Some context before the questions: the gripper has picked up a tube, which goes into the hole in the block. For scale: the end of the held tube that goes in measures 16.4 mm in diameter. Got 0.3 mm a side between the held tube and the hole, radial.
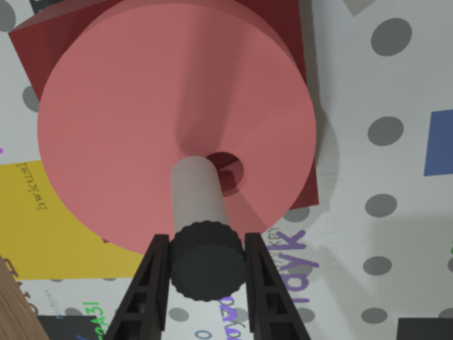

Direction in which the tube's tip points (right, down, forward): [0.00, -0.61, 0.80]
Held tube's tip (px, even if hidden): x=193, y=175

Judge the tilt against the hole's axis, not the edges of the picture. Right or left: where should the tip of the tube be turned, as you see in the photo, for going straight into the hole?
right

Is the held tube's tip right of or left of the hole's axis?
Left

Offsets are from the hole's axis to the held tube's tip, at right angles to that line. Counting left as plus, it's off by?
9.7 mm
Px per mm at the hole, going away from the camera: 2.4
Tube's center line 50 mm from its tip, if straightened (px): x=187, y=271

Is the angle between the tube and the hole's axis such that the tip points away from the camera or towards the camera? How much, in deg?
0°

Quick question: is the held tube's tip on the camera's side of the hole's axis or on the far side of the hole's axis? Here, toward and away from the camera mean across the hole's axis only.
Camera's side
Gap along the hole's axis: 7.3 mm
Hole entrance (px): x=220, y=174
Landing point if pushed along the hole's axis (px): x=193, y=165
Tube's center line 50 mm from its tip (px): x=208, y=270
